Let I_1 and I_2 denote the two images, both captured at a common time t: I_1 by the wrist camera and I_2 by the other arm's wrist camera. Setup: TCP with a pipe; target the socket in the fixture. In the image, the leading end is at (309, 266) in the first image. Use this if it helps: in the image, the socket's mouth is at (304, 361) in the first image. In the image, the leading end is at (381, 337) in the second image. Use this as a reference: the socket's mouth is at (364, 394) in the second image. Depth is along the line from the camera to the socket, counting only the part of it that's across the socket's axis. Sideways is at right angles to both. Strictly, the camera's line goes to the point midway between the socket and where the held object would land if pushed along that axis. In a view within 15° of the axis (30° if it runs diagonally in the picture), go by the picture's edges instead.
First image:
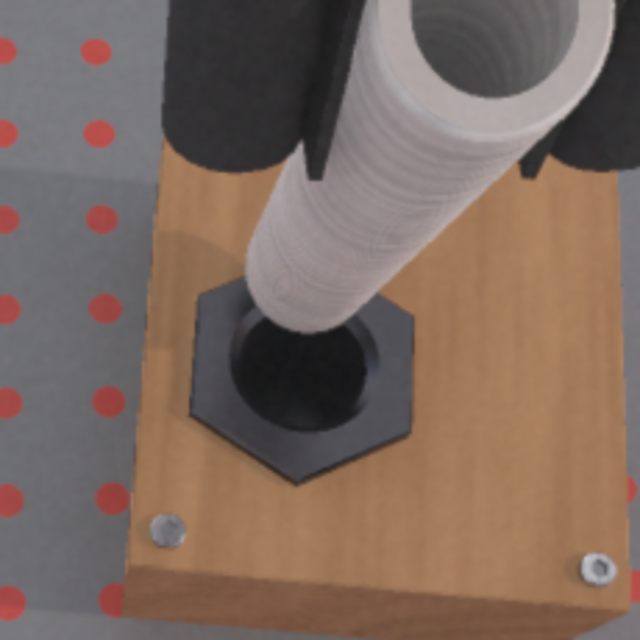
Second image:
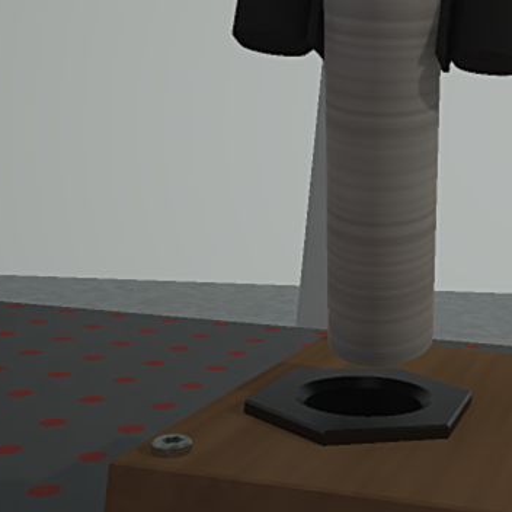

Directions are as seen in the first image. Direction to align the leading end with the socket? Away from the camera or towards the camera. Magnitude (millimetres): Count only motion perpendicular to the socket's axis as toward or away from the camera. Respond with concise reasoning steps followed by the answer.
The first image: leading end at (309, 266), socket at (304, 361)
The second image: leading end at (381, 337), socket at (364, 394)
Let g be the gap along the axis, d the offset away from the first image's camera, and s the offset to the right in the first image
s ≈ -4.4 mm
In the first image it looks 12.4 mm out along the axis: 0.5 g + 0.86 d + 0.02 s = 12.4
In the second image it looks 9.9 mm out along the axis: 0.96 g + 0.24 d - 0.16 s = 9.9
Solving: g = 7.0 mm, d = 10.5 mm
Final answer: Towards, 10.5 mm
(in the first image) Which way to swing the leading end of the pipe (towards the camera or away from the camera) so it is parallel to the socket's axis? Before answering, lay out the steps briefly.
If it were straight, the pipe would be seen about 35° from end-on
It's seen about 18° from end-on
Its top leans 35 - 18 = 17° towards the camera, so its leading end points away from the camera
Final answer: Towards
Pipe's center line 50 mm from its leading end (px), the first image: (408, 128)
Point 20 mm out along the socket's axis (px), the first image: (336, 286)
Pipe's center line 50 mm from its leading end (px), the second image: (383, 68)
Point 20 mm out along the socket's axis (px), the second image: (376, 275)
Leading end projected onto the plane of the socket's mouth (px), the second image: (377, 376)
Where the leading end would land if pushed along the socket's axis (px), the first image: (299, 293)
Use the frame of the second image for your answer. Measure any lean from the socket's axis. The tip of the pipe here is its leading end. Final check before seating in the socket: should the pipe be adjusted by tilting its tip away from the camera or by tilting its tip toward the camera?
It should be adjusted by tilting its tip 18° toward the camera.
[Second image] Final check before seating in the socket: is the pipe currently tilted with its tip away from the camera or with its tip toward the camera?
It is tilted with its tip 18° away from the camera.
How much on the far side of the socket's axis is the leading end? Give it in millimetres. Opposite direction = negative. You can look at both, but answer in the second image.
+11.1
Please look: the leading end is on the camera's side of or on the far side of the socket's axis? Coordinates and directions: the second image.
Far side
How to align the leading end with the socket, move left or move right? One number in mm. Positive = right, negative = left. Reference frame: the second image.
-1.8
